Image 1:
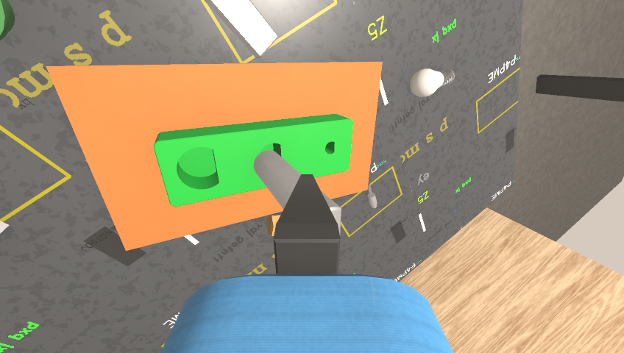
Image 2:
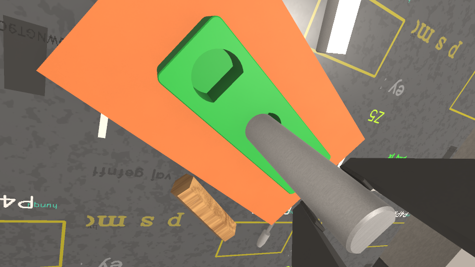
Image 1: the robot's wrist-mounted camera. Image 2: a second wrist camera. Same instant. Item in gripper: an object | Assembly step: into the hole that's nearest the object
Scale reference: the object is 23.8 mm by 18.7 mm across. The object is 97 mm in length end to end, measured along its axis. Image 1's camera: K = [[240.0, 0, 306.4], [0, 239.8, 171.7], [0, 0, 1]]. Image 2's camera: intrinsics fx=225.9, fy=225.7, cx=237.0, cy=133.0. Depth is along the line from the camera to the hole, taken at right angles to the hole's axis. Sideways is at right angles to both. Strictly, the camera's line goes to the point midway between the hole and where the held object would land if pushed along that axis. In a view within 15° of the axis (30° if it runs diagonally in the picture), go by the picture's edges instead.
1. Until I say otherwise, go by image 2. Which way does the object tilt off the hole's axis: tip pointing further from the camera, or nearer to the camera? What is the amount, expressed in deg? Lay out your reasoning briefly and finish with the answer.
If it were straight, the object would be seen about 35° from end-on
It's seen about 37° from end-on
Its rear end leans 37 - 35 = 2° further from the camera, so its tip points nearer to the camera
So: Nearer, 2°
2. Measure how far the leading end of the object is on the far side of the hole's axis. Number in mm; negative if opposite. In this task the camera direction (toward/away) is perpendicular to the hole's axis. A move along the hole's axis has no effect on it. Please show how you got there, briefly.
Image 2: tip at [259, 128], hole at [266, 127]
Image 1: tip at [267, 163], hole at [273, 157]
Let g be the gap along the axis, d the offset away from image 2's camera, and s the offset downward in image 2
s ≈ 4.0 mm
In image 2 it looks -3.7 mm out along the axis: 0.59 g + 0.81 d - 0.02 s = -3.7
In image 1 it looks -6.9 mm across the axis (right is positive): 0.84 d - 0.54 s = -6.9
Solving: g = 1.6 mm, d = -5.6 mm
So: -5.6
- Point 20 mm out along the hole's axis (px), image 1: [281, 166]
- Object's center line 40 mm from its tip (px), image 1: [285, 183]
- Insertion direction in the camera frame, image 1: [-0.41, -0.39, 0.83]
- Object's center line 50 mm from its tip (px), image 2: [299, 165]
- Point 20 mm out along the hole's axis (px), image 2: [279, 139]
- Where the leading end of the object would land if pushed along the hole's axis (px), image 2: [258, 127]
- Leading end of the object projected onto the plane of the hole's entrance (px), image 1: [267, 163]
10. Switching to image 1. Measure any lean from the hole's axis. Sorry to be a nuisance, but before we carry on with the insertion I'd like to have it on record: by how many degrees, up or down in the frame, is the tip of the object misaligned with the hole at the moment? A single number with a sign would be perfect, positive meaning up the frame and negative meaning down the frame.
-2°
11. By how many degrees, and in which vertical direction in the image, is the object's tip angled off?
2° down
